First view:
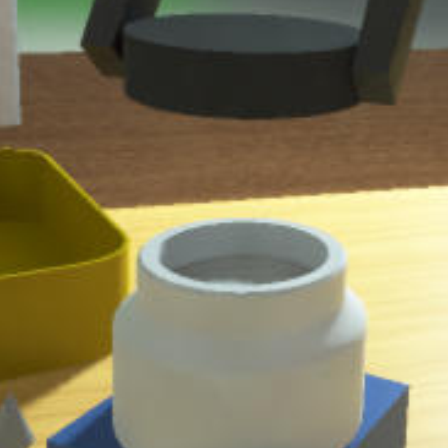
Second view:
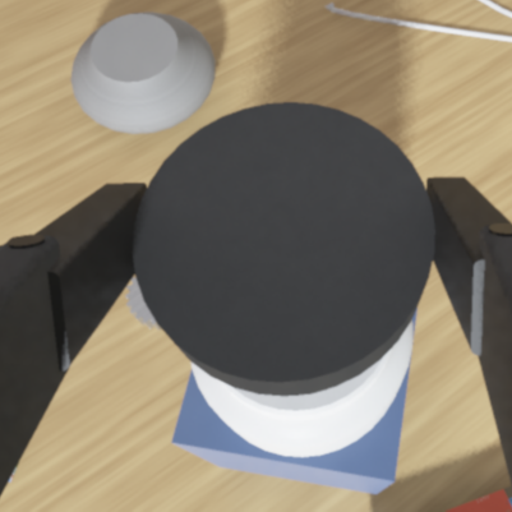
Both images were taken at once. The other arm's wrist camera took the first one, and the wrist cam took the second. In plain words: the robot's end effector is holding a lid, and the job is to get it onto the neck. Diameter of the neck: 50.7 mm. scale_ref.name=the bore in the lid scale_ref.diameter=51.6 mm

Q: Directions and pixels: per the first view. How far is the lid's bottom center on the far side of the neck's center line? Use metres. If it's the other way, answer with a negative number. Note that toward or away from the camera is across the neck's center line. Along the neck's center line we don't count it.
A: -0.0004

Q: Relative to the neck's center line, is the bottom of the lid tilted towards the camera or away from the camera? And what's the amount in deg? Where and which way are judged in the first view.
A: 0°

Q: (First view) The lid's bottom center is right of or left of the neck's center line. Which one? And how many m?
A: Left, 0.0002 m

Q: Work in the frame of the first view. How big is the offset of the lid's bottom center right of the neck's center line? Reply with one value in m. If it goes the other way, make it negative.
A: -0.0002

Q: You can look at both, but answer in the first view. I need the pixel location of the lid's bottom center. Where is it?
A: [247, 90]

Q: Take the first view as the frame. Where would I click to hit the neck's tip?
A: [244, 251]

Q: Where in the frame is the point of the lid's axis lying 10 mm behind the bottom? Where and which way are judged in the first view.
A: [248, 48]

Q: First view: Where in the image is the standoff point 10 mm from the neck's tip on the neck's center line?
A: [245, 212]

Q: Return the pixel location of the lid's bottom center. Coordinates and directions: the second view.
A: [290, 254]

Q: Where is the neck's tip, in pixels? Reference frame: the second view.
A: [299, 310]

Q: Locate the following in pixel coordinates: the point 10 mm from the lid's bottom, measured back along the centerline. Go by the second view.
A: [287, 236]

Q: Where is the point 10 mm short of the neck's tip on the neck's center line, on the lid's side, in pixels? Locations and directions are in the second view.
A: [297, 299]

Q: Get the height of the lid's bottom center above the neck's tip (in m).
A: 0.0401 m

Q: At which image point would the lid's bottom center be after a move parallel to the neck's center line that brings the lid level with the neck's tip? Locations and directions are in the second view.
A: [299, 309]

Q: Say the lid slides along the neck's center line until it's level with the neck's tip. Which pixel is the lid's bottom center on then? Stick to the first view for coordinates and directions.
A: [243, 251]
